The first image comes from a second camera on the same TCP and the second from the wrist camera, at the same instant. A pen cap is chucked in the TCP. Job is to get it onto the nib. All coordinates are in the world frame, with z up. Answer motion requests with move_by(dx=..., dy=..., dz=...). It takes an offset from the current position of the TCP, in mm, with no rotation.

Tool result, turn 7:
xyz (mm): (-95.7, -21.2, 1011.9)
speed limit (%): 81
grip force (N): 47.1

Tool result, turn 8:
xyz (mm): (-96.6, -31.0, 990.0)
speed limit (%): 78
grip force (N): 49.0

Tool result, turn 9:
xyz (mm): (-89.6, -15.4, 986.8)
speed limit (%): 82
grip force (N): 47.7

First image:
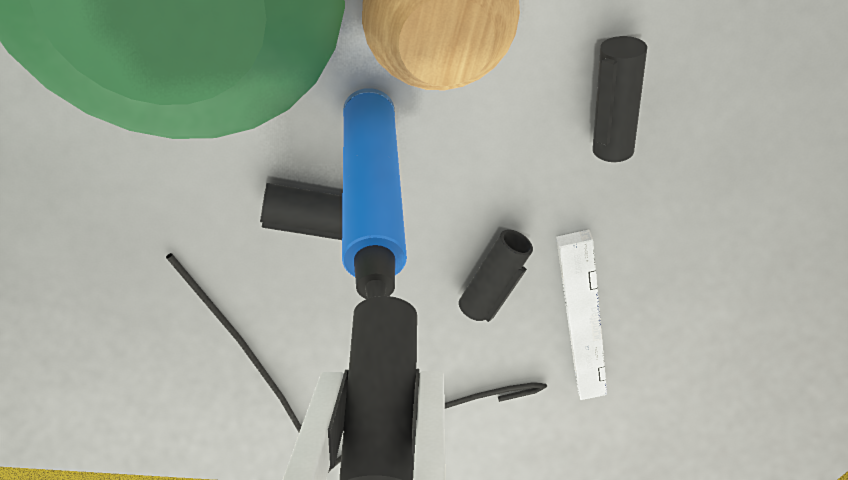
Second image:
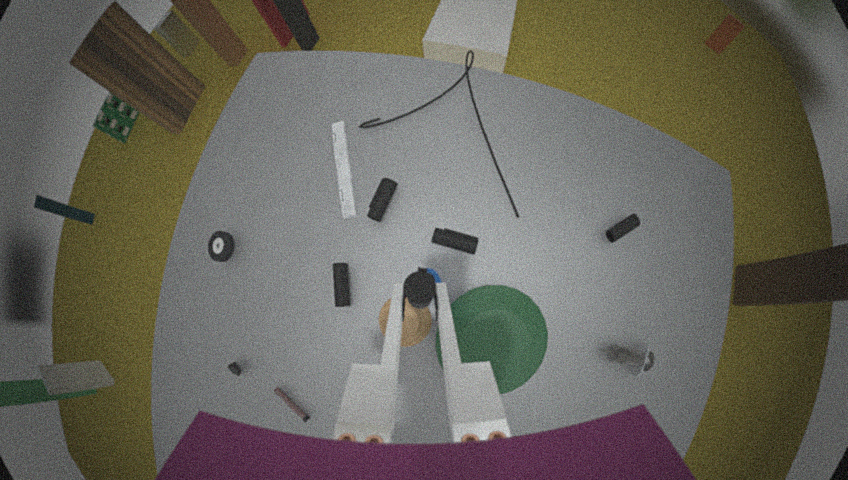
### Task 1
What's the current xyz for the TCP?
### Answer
(-89.6, -15.4, 986.8)
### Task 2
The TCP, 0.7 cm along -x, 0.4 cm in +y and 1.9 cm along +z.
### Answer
move_by(dx=-7.0, dy=4.0, dz=19.0)
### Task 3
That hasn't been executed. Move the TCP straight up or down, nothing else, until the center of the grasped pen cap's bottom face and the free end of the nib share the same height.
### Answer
move_by(dx=0.0, dy=0.0, dz=-13.8)
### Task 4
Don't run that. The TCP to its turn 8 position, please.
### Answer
move_by(dx=-7.0, dy=-15.6, dz=3.2)
